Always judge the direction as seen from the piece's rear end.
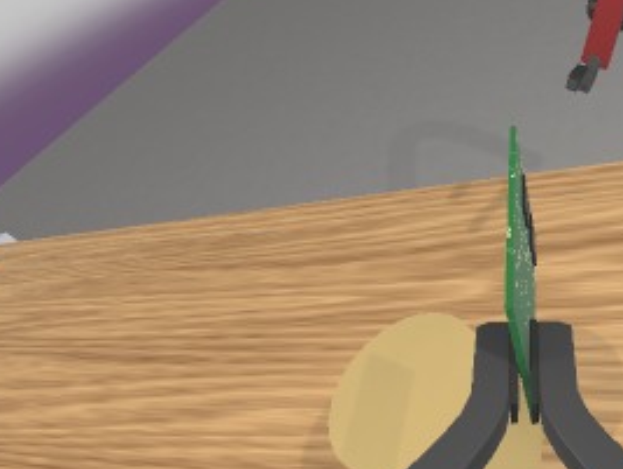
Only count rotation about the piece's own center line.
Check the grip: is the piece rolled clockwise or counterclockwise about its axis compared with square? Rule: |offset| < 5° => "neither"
Counterclockwise
